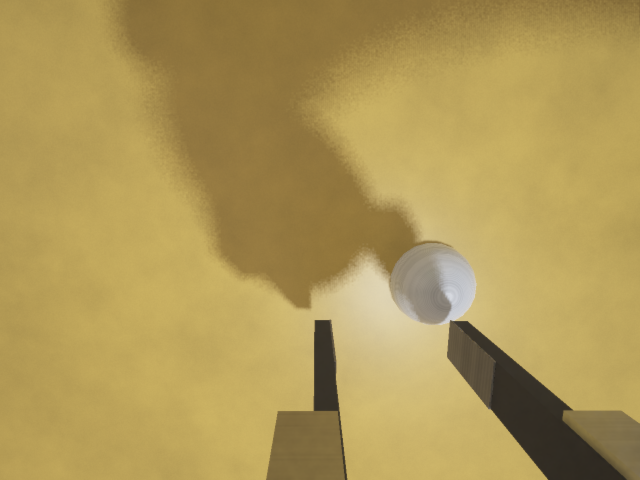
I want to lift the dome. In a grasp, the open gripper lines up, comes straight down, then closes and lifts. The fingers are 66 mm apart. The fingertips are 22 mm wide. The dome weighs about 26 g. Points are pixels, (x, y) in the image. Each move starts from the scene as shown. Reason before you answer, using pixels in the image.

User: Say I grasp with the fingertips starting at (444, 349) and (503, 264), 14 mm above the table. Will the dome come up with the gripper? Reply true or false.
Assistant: Way in: clear.
The fingers overlap it by 9 mm from their tips.
They meet a corner or a slope.
That's too steep for friction to hold.
Answer: false

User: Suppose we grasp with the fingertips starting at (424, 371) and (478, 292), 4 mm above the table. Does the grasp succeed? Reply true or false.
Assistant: Way in: a finger hits the dome at (474, 290).
Answer: false
